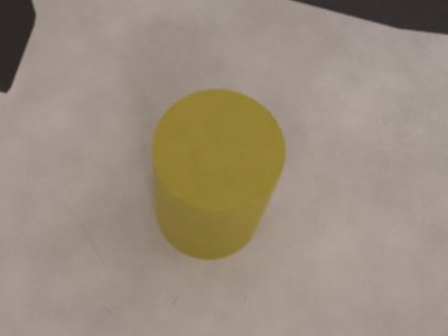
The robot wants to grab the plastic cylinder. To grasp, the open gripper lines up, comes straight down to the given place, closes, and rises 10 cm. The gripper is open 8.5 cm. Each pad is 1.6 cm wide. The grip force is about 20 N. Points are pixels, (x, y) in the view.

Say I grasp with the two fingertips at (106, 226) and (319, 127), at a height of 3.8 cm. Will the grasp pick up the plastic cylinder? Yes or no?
Yes
